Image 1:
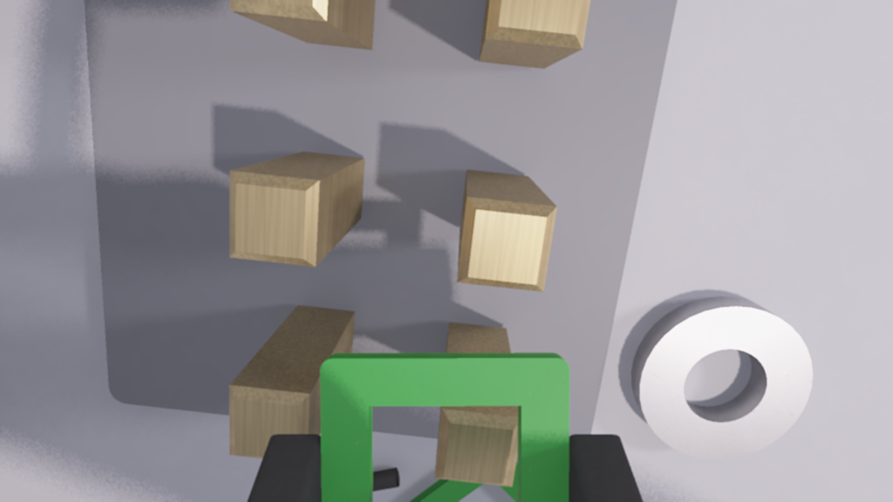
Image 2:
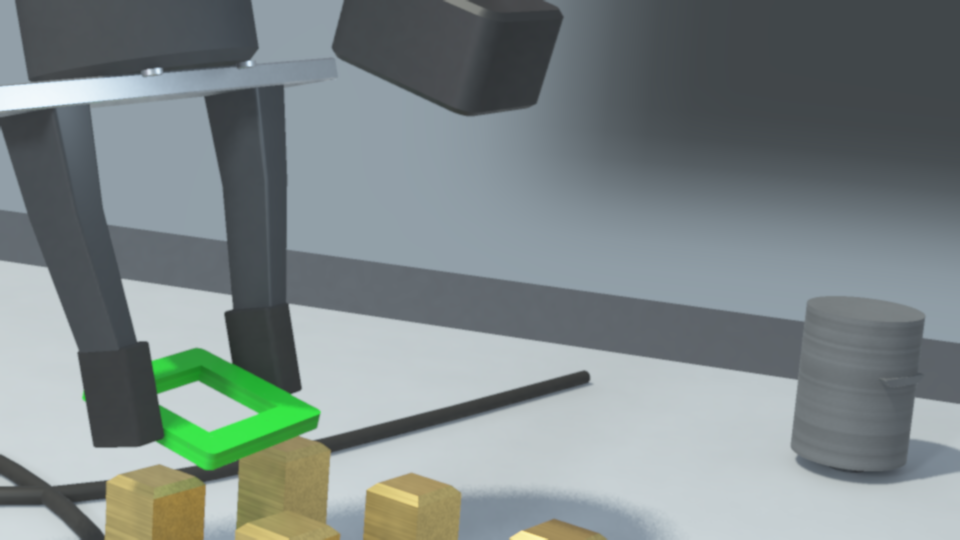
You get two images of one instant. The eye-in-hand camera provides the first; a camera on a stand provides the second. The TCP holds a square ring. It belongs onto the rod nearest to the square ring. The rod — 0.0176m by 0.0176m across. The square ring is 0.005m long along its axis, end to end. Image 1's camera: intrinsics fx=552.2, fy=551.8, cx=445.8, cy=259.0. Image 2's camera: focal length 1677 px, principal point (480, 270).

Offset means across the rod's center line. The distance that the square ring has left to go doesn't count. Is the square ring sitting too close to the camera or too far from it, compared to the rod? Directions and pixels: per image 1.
Too close
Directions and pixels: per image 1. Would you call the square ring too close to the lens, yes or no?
Yes
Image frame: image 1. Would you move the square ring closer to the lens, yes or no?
No
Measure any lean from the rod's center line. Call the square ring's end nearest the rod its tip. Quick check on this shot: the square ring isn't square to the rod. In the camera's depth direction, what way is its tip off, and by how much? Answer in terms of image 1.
Away from the camera, 12°
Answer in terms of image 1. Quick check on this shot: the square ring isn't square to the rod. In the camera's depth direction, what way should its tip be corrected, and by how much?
Toward the camera, 12°
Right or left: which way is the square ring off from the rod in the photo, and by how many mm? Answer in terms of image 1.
Left, 6.5 mm
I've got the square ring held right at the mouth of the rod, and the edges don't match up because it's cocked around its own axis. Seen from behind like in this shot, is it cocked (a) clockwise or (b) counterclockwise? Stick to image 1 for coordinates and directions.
b
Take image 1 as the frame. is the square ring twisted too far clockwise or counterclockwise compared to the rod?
counterclockwise
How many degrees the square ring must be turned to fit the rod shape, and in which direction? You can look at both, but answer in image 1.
6° clockwise
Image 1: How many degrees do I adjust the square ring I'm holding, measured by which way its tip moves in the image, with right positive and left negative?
2°
